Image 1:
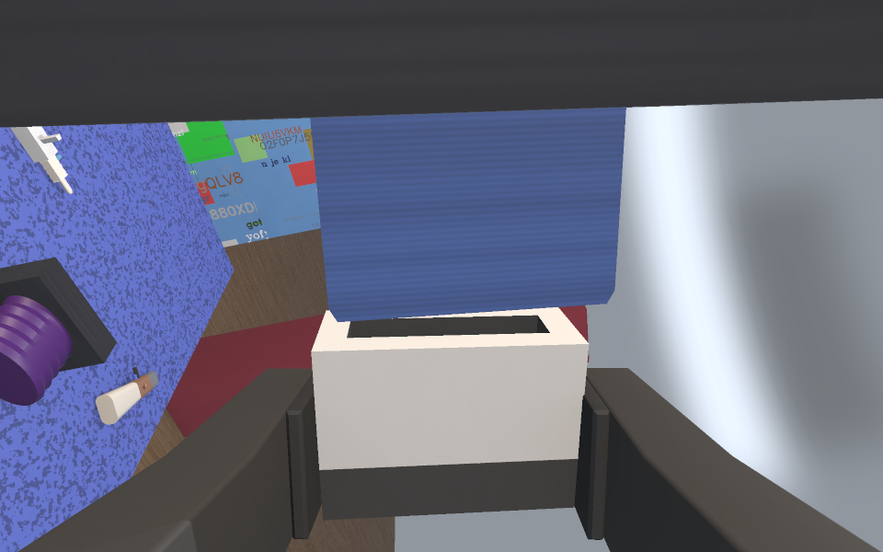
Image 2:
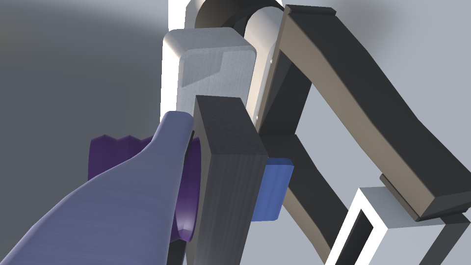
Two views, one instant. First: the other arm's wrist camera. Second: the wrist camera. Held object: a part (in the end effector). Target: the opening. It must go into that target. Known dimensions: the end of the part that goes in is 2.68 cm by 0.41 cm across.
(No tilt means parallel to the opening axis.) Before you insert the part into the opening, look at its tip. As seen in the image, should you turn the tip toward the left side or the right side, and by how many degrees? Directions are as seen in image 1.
The left side, 2.1 degrees
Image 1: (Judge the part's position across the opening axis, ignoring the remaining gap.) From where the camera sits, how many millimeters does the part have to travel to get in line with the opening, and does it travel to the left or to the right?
2.9 mm, to the left
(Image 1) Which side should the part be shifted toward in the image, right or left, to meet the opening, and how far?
Left, 2.9 mm
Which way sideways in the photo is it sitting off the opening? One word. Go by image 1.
right
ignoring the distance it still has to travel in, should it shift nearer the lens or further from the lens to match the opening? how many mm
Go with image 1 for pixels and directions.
further from the lens, 28.2 mm
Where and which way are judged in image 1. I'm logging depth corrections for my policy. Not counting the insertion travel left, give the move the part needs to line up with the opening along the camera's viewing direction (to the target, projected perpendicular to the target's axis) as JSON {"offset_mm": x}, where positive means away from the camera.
{"offset_mm": 28.2}
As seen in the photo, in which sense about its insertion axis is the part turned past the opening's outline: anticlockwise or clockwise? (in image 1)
anticlockwise
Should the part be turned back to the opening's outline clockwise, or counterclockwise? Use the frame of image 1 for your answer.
clockwise
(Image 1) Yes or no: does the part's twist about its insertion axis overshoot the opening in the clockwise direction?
No
